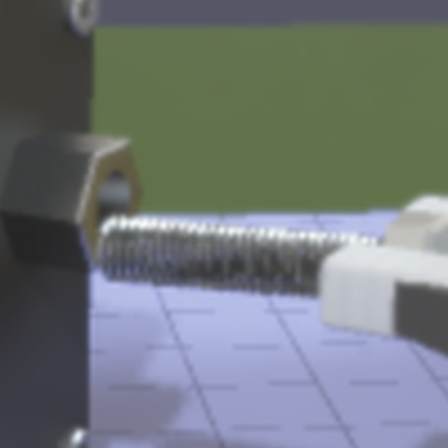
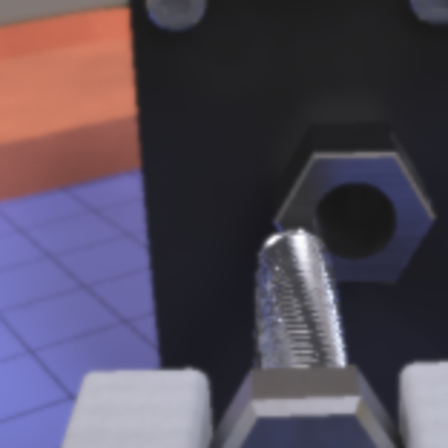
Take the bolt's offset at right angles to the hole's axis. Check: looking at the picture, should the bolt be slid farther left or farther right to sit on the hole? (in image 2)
Farther right
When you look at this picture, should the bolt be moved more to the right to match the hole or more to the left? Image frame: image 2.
right
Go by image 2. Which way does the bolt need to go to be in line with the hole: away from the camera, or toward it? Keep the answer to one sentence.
It needs to go toward the camera.
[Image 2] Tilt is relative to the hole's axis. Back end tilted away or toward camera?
toward
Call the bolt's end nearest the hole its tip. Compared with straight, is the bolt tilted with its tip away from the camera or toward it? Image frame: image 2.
It's tilted with its tip away from the camera.
